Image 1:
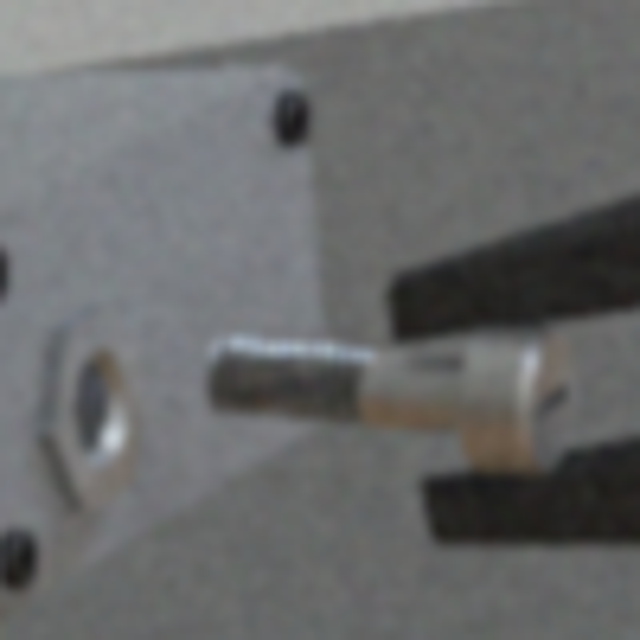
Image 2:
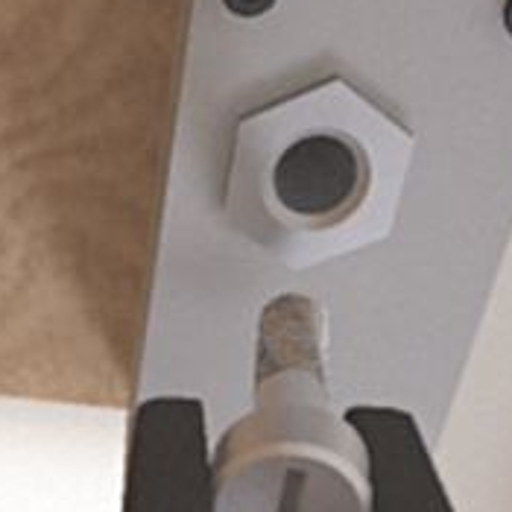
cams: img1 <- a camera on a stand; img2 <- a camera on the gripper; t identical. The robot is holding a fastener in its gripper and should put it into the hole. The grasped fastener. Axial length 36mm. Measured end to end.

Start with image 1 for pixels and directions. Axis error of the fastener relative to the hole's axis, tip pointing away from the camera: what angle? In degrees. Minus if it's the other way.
-2
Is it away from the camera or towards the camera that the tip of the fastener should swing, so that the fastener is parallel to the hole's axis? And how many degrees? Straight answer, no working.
2° away
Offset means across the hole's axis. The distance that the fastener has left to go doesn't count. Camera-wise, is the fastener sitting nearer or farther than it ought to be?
farther
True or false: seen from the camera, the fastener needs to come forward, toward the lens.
True
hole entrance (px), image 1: (100, 407)
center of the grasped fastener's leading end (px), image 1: (218, 376)
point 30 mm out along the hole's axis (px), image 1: (372, 409)
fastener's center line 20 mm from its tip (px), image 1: (399, 390)
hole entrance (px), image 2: (315, 180)
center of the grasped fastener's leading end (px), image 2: (292, 321)
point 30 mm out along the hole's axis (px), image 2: (340, 308)
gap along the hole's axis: 6.8 mm
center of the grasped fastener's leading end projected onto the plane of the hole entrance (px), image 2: (289, 293)
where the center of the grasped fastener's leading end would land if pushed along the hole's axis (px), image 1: (158, 376)
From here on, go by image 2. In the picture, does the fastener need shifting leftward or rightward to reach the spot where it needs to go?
It needs shifting rightward.
